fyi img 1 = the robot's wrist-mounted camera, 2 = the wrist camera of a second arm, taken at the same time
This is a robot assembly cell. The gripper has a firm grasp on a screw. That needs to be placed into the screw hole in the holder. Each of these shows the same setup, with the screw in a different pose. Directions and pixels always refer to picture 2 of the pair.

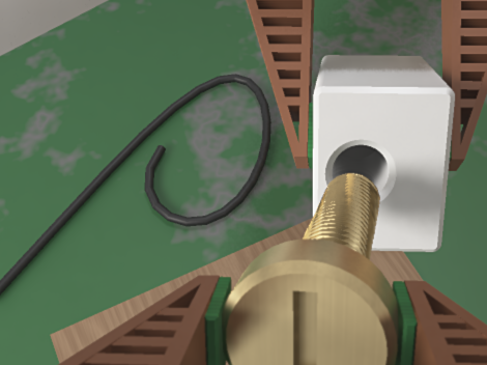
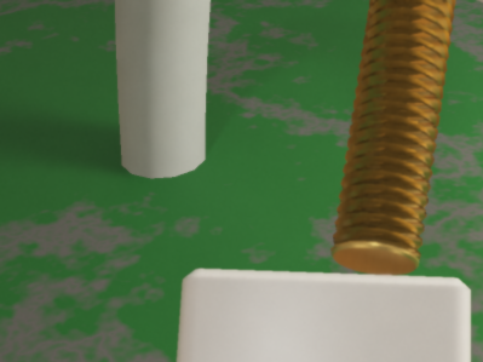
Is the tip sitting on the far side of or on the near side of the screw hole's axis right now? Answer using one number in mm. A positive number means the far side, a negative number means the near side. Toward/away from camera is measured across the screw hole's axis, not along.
+4
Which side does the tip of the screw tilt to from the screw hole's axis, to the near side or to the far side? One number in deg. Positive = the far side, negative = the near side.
0.0
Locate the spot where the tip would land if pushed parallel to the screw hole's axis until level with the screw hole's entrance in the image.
[372, 321]
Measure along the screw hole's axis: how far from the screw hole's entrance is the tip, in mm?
11 mm

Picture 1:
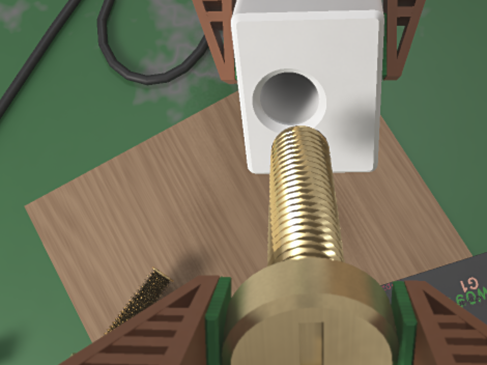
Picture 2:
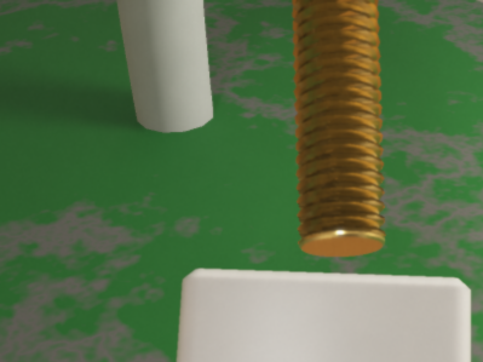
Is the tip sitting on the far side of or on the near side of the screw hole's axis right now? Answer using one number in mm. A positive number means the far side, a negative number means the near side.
+6
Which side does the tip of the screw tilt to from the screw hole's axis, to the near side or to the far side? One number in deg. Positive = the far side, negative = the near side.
+5.0
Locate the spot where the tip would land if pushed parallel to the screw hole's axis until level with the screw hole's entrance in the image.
[339, 323]
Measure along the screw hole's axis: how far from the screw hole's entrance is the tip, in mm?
14 mm
